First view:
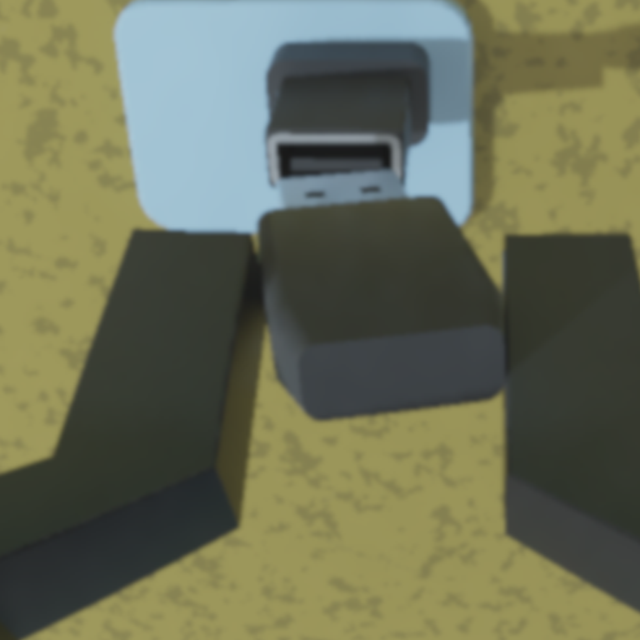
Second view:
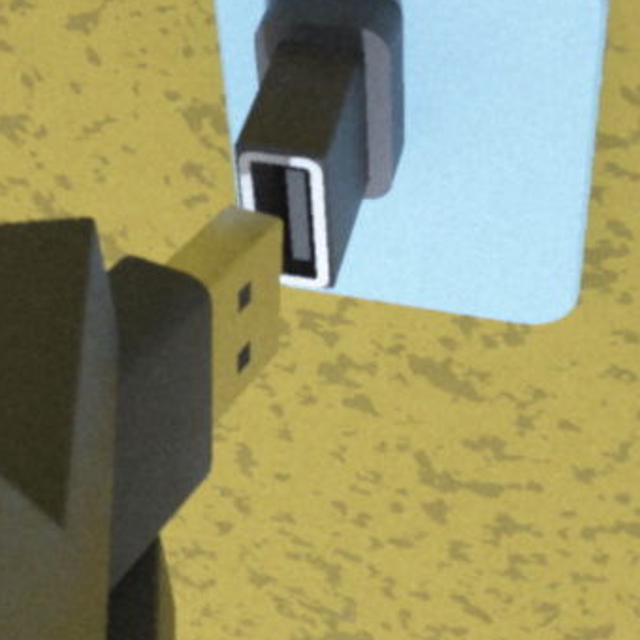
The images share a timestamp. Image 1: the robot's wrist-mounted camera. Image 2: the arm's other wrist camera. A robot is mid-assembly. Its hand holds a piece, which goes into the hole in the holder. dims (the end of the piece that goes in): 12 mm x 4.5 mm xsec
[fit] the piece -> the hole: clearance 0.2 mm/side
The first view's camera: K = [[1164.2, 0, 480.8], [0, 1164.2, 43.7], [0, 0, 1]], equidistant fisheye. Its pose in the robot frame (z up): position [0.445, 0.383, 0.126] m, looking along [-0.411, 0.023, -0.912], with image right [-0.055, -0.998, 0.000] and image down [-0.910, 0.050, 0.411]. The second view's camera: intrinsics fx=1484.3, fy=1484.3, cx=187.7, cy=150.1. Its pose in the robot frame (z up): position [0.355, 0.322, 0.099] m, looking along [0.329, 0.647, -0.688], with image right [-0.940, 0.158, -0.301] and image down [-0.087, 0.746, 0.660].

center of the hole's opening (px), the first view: [334, 161]
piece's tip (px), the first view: [337, 195]
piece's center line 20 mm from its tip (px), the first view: [364, 271]
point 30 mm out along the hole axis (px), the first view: [295, 340]
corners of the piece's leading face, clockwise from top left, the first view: [275, 179], [395, 168], [397, 211], [279, 222]
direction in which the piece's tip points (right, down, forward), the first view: [-0.23, -0.19, 0.95]
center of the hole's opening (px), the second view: [284, 221]
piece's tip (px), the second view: [255, 278]
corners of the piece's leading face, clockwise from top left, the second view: [229, 201], [284, 217], [280, 353], [228, 334]
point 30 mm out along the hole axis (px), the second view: [163, 548]
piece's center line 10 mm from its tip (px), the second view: [184, 350]
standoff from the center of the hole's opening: 7.2 mm
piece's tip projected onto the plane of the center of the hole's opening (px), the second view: [280, 210]
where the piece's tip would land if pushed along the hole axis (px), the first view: [344, 159]
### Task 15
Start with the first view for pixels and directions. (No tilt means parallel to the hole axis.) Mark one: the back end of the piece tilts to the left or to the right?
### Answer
right
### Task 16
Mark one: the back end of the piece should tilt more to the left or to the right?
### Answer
left
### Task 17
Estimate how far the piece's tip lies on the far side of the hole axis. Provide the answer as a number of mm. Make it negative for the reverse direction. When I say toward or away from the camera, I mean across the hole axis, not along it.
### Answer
-0.5
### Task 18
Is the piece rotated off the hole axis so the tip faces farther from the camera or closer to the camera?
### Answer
farther
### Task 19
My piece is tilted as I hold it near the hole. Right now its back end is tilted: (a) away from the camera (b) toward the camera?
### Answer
b
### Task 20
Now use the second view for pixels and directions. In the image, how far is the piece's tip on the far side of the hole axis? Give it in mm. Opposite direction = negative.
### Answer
-1.0
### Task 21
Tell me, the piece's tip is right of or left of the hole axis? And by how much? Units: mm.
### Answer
0.6 mm left
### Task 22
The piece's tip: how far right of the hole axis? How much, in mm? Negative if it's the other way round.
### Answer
-0.6
